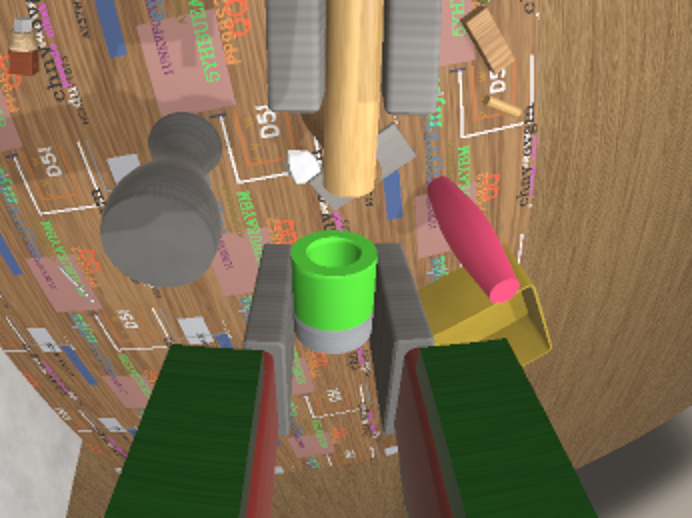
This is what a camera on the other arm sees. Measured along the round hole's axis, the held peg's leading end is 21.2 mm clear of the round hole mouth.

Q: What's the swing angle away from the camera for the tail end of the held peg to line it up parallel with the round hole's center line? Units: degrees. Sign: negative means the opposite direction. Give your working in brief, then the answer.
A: If it were straight, the held peg would be seen about 65° from end-on
It's seen about 61° from end-on
Its tail end leans 65 - 61 = 4° nearer to the camera, so its tip points further from the camera
So: 4
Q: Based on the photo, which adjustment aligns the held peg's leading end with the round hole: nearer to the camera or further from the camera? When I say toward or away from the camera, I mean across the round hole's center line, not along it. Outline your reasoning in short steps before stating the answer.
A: Tip at (348, 184), round hole at (334, 251)
Gap along the axis ≈ 21.2 mm
Pushed straight in, it lands at (345, 281)
Its miss has a component of 29.3 px nearer to the camera
Scale that way ≈ 2.71 px/mm
Offset = 29.3 / 2.71 = 10.8 mm
So: Further
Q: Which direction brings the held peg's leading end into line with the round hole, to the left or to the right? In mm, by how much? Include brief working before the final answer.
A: Tip at (348, 184), round hole at (334, 251)
Gap along the axis ≈ 21.2 mm
Pushed straight in, it lands at (345, 281)
Its miss has a component of 12.4 px to the right
Scale that way ≈ 4.86 px/mm
Offset = 12.4 / 4.86 = 2.6 mm
So: 2.6 mm left
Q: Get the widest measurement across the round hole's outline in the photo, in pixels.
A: 53
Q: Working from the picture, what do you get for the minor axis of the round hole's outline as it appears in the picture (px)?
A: 28
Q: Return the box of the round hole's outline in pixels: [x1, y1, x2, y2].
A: [307, 238, 360, 266]
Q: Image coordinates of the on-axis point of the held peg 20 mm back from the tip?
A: (352, 75)
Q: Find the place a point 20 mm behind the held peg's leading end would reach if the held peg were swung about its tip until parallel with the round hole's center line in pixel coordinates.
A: (350, 72)
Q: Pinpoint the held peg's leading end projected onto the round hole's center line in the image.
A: (335, 161)
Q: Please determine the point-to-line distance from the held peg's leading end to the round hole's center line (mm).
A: 11.1
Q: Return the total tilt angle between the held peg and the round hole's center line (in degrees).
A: 5
